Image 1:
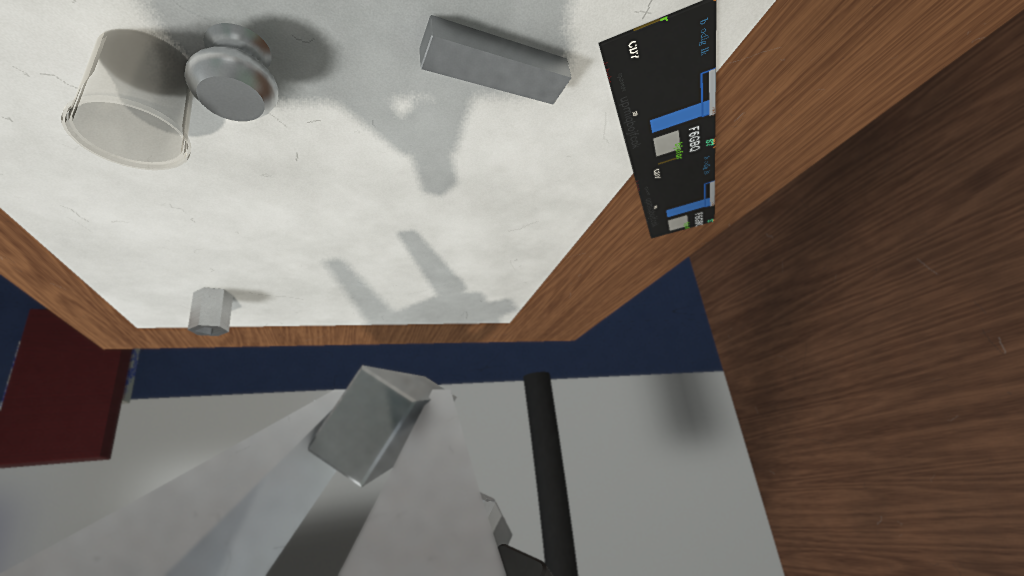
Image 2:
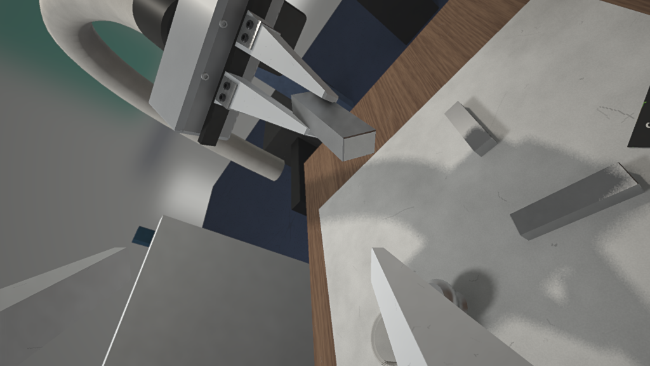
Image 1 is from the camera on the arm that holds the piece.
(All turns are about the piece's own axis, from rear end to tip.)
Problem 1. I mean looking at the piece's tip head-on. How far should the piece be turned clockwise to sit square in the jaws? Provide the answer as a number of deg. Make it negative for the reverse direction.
32
